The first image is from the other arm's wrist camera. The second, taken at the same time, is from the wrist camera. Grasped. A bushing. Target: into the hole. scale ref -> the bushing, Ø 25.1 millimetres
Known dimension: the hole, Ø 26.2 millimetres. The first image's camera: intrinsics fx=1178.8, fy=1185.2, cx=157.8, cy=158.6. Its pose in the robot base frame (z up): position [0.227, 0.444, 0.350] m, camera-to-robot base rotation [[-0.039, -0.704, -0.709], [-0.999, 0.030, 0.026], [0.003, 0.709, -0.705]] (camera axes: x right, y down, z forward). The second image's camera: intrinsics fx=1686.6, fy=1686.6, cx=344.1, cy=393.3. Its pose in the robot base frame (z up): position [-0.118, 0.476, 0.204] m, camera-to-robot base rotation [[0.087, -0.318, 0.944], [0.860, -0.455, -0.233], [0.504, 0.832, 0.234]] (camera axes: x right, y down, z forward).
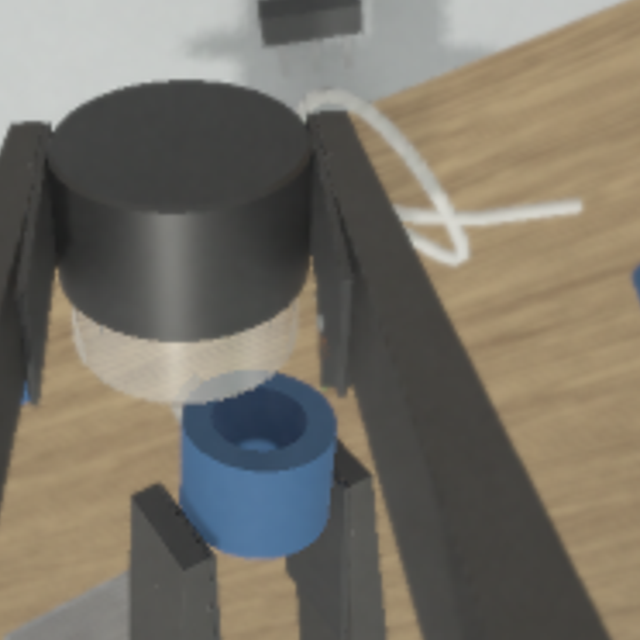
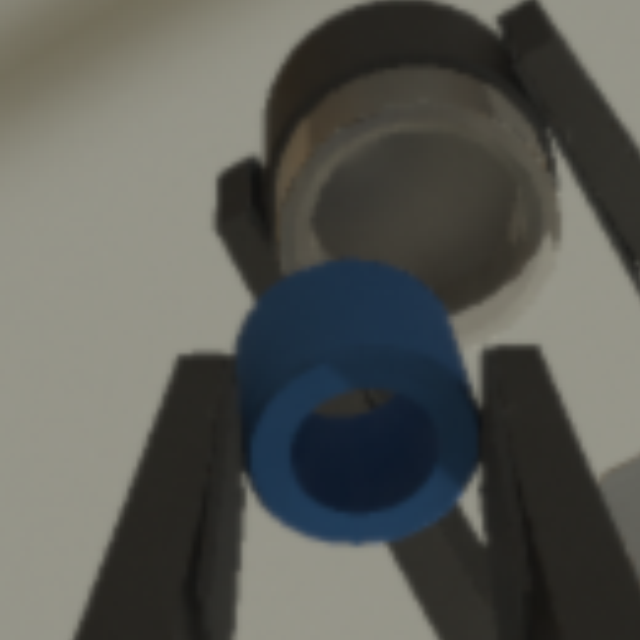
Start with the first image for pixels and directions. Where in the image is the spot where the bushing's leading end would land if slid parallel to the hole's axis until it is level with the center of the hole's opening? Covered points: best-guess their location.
(259, 327)
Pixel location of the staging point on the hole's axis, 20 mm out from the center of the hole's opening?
(188, 427)
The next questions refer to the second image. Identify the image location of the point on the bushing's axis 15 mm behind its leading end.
(360, 432)
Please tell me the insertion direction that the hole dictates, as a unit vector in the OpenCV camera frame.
[-0.05, -0.52, 0.85]
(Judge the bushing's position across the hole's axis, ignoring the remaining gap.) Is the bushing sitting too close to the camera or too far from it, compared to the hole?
Too far
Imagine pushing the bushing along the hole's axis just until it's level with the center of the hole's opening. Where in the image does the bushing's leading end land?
(337, 281)
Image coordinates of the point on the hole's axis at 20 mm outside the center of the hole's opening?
(434, 318)
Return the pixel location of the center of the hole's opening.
(419, 237)
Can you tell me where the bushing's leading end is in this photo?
(344, 358)
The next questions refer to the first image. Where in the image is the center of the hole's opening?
(185, 329)
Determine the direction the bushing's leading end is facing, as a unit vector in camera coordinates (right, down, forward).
[0.01, -0.89, -0.46]
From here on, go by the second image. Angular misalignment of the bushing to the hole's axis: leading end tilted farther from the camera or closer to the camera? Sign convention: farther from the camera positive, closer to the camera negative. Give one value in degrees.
-2
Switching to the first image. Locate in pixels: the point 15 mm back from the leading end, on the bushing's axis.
(254, 488)
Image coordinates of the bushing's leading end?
(258, 417)
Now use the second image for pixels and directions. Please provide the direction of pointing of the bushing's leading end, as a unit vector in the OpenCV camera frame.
[-0.11, -0.54, 0.84]
